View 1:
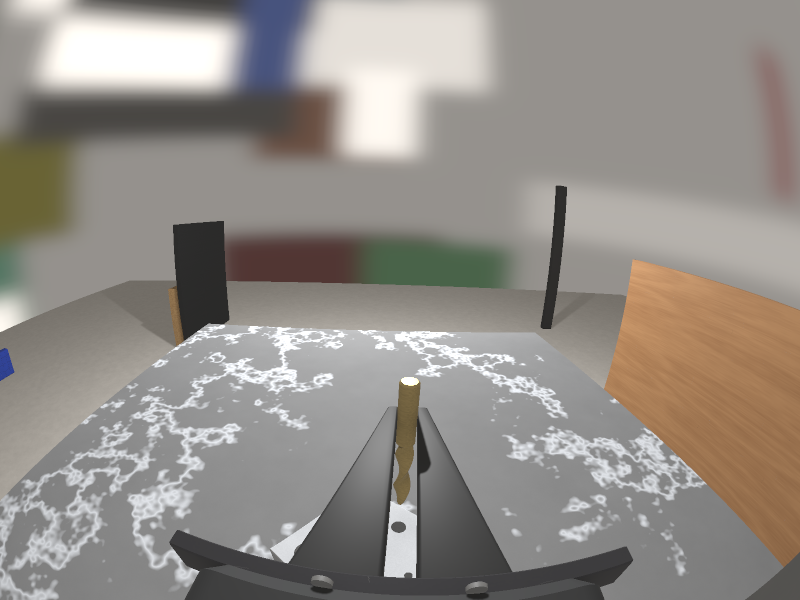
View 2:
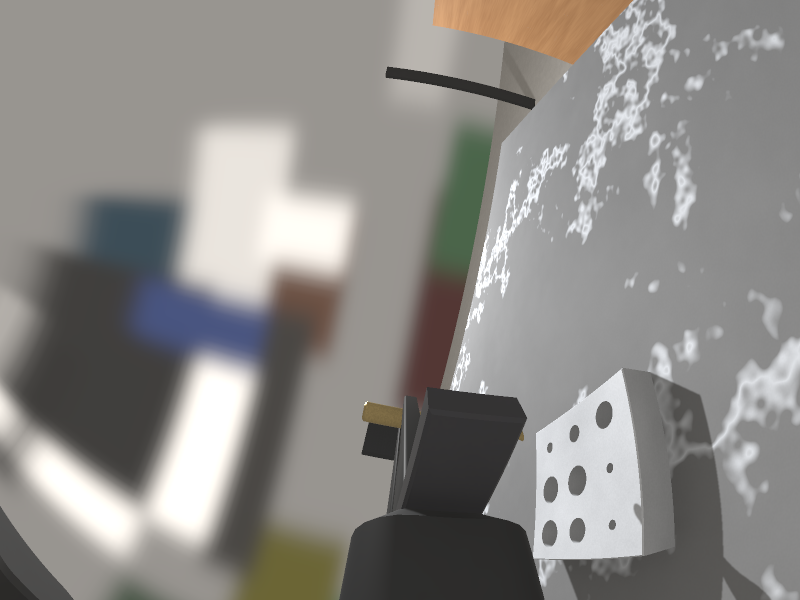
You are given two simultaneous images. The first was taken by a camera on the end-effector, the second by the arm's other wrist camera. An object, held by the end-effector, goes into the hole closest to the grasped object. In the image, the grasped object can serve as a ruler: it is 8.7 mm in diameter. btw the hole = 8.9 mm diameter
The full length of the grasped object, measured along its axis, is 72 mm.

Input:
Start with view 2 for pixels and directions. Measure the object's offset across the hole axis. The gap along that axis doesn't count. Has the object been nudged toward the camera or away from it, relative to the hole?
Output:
Toward it
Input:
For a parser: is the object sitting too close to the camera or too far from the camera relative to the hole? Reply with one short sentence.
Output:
It is too close to the camera.
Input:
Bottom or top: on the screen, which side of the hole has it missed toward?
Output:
bottom
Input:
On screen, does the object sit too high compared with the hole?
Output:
No
